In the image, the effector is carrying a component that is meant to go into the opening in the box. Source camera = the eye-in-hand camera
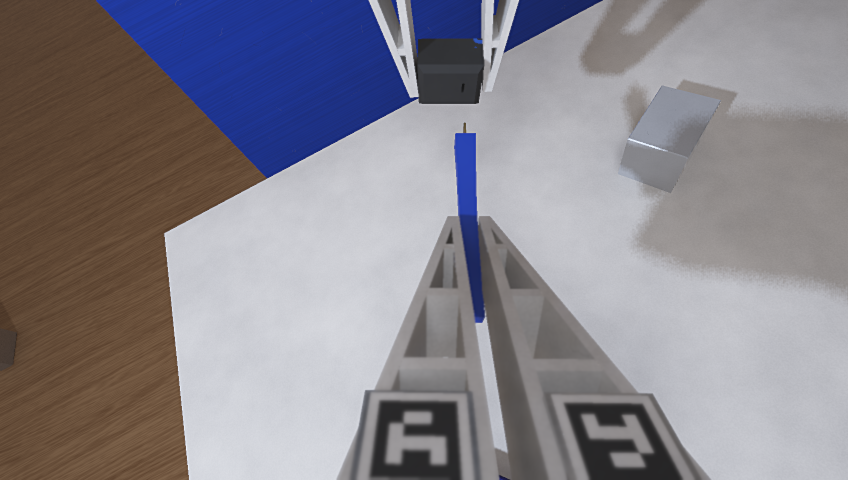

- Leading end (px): x=464, y=126
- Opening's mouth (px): x=463, y=88
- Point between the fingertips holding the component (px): x=467, y=235
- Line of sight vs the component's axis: 50 degrees
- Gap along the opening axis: 19.1 mm
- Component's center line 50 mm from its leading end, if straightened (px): x=468, y=248
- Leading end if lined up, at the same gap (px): x=464, y=126
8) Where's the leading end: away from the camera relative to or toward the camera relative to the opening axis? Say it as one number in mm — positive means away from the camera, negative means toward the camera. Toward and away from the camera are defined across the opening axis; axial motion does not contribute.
0.0
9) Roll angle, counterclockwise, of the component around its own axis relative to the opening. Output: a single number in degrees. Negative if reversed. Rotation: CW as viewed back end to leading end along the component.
0
